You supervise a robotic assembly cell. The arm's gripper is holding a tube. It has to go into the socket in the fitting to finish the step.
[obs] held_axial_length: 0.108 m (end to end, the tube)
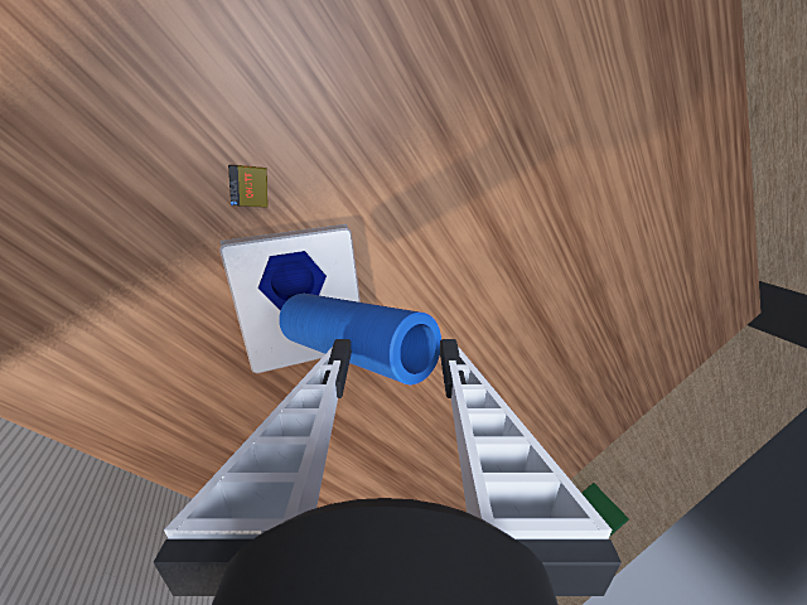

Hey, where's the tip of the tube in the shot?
[303, 318]
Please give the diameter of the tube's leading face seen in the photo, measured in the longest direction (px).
50
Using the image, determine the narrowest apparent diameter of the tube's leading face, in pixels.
45
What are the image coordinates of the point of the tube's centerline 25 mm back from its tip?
[322, 323]
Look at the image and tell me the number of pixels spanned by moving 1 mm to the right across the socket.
1.2
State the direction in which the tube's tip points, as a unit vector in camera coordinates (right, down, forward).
[-0.68, -0.10, 0.72]
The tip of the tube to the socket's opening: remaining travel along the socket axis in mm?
Unclear at this size: about 61 to 94 mm. A closer look would settle it.
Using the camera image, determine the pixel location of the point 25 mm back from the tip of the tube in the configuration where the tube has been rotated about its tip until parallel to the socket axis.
[307, 333]
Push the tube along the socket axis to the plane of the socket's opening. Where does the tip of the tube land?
[293, 286]
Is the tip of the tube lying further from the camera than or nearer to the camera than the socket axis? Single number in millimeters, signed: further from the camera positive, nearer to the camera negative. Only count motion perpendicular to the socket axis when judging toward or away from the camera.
4
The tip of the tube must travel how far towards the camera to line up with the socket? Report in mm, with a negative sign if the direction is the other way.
4
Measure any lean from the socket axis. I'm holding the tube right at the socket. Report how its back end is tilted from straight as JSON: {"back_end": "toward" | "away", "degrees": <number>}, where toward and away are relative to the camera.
{"back_end": "toward", "degrees": 6}
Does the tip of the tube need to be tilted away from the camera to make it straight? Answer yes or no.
no
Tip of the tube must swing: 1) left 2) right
2
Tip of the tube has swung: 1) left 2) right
1
